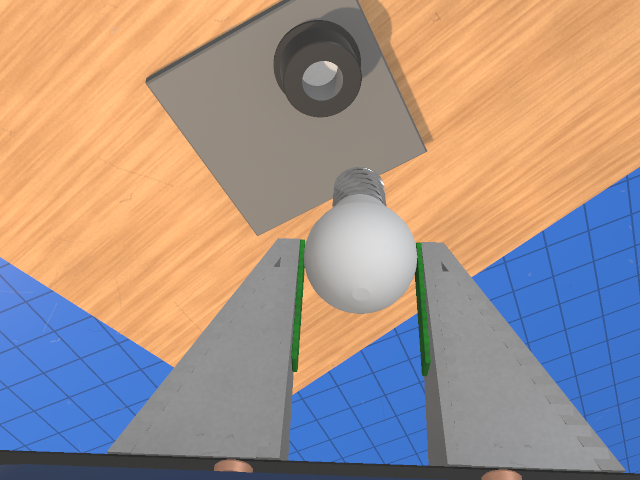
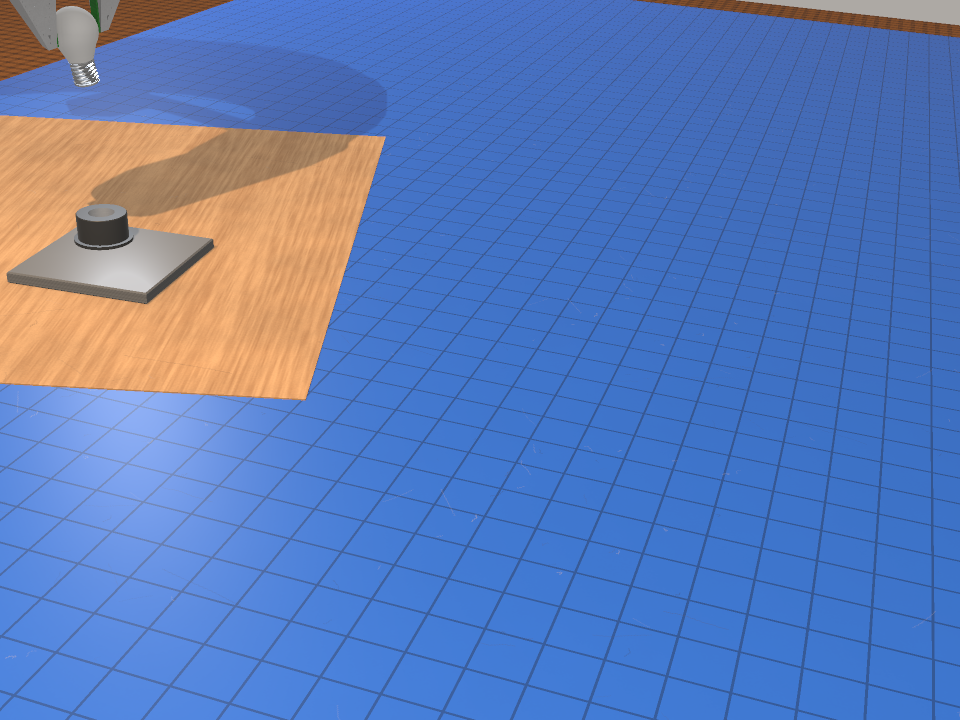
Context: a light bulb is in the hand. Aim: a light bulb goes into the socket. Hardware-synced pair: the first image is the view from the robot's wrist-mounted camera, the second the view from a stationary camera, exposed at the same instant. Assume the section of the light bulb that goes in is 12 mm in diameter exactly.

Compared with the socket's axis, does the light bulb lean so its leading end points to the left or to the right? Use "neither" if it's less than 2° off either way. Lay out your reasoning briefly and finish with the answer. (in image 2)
Leading end at [87, 82]
30 mm back along its center line: [71, 21]
If it were straight, that would be at [80, 19]
The difference has a component of 9.1 px to the left
At about 2.25 px/mm, that's 9.1 / 2.25 = 4.0 mm
Its tail end leans asin(4.0 / 30) = 8° that way, so its leading end points to the right
Answer: right

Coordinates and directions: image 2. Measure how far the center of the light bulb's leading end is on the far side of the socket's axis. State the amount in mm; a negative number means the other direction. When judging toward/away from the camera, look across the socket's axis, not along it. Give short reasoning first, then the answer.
Image 2: leading end at [87, 82], socket at [101, 212]
Image 1: leading end at [358, 188], socket at [322, 81]
Let g be the gap along the axis, d the offset away from image 2's camera, and s the offset to the right in image 2
s ≈ -0.5 mm
In image 2 it looks 61.9 mm out along the axis: 0.94 g + 0.35 d = 61.9
In image 1 it looks 0.1 mm across the axis (right is positive): 0.76 d + 0.65 s = 0.1
Solving: g = 65.6 mm, d = 0.6 mm
Answer: 0.6

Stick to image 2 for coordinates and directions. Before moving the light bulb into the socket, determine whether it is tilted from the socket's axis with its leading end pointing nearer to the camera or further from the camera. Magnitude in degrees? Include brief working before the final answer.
If it were straight, the light bulb would be seen about 75° from end-on
It's seen about 70° from end-on
Its tail end leans 75 - 70 = 5° nearer to the camera, so its leading end points further from the camera
Answer: further, 5°
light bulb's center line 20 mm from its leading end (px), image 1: [359, 240]
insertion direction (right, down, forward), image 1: [-0.12, -0.58, 0.80]
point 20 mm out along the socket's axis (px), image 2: [97, 174]
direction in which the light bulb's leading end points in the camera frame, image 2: [0.05, 0.82, 0.57]
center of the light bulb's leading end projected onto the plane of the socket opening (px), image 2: [100, 212]
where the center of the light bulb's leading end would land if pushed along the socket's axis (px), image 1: [322, 78]

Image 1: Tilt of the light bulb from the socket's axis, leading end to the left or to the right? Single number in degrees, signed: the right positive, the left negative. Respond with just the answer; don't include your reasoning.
9

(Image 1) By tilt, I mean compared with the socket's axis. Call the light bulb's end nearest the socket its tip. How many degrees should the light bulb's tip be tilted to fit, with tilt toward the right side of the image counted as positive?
-9°
